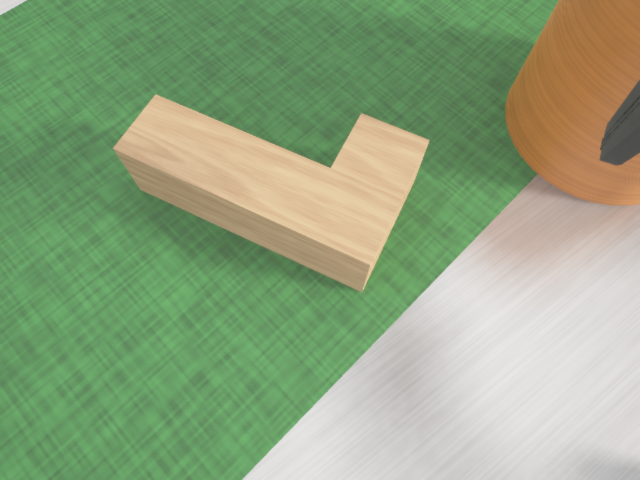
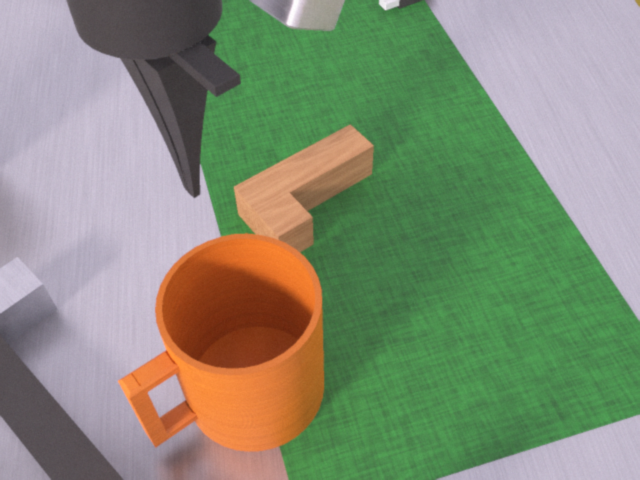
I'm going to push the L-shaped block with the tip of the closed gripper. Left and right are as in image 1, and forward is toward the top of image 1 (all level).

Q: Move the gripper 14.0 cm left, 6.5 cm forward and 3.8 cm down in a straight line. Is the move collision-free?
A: Yes
